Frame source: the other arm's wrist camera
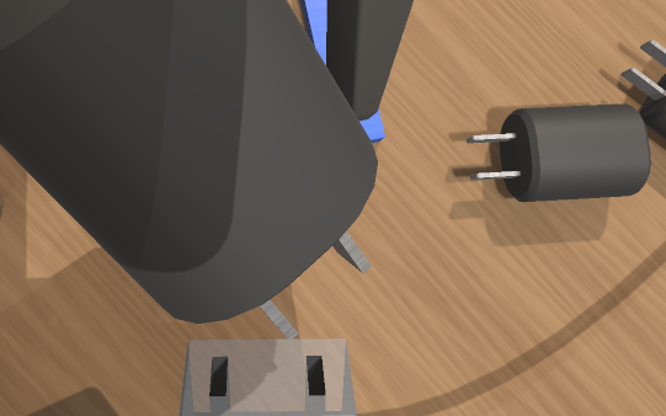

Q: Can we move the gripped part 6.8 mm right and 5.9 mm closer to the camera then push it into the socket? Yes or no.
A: No. That move goes the wrong way. Swing the gripped part's tail end 29 deg right and 10 deg farther from the camera, pivoting on its tip. Roll it 28 deg clockwise, as seen from its tail end. Shift the gripped part 6.8 mm left and 5.9 mm closer to the camera. Then push it straight in.
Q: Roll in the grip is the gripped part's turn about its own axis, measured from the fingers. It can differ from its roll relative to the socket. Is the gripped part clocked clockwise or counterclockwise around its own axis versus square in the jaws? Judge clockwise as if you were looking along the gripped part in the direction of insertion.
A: counterclockwise
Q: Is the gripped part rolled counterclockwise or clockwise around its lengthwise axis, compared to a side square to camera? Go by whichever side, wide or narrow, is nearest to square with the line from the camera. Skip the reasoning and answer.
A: counterclockwise
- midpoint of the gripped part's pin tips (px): (319, 293)
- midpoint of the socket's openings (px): (267, 375)
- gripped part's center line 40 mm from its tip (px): (142, 65)
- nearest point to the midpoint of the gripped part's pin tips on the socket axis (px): (266, 322)
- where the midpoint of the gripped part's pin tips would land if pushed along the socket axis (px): (318, 344)
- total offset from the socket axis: 9.0 mm
